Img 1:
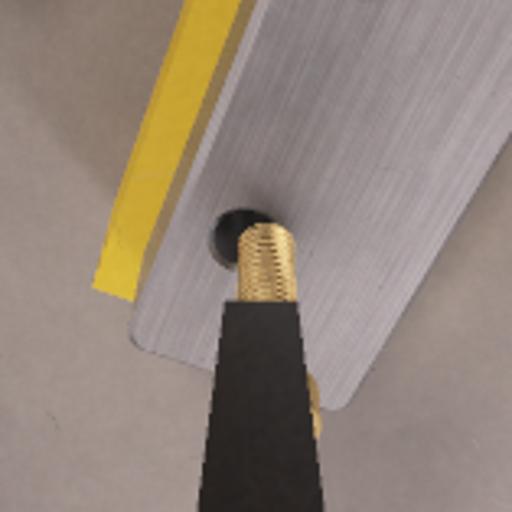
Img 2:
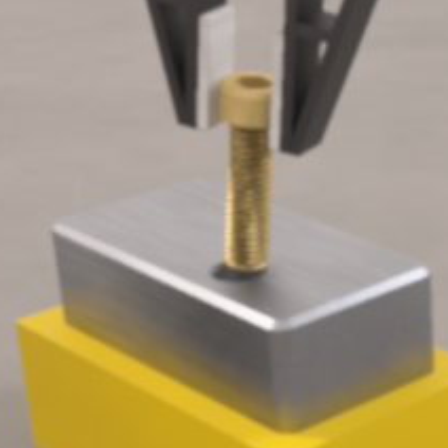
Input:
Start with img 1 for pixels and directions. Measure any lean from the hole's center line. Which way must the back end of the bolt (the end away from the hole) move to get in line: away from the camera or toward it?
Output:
Toward it

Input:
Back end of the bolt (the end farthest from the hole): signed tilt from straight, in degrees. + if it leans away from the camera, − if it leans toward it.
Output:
7.3°

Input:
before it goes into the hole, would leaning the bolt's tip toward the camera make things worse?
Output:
yes

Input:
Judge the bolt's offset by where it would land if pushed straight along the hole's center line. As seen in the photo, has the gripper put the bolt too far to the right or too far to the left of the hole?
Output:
It has put it too far to the right.

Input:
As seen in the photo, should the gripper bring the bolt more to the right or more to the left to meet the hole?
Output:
It should bring it more to the left.

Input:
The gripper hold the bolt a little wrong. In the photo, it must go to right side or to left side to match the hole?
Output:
Left side
